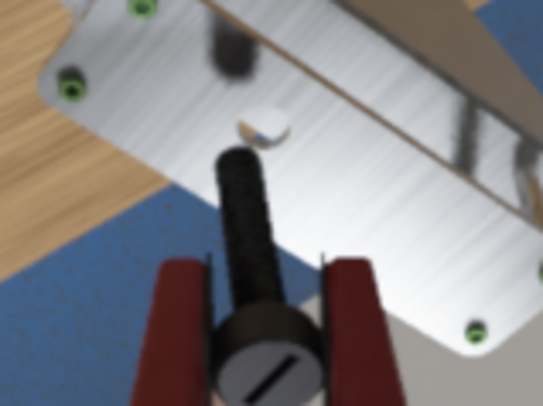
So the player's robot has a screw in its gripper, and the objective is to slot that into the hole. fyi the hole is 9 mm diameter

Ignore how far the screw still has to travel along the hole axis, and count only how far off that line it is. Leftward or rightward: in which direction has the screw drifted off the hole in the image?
Leftward
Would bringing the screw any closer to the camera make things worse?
No
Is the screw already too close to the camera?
No
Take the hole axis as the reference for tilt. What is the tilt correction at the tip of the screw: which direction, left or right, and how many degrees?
Right, 5°
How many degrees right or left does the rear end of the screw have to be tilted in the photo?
5° left.
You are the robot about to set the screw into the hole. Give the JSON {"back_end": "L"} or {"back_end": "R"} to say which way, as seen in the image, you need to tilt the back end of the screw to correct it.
{"back_end": "L"}
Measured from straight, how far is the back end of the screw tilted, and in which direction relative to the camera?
3°, toward the camera
